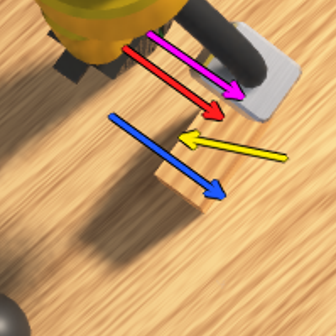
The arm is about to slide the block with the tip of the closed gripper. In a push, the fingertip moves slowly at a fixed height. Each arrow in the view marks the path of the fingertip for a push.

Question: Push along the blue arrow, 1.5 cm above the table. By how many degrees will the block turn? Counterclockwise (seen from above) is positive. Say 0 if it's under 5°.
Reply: 56
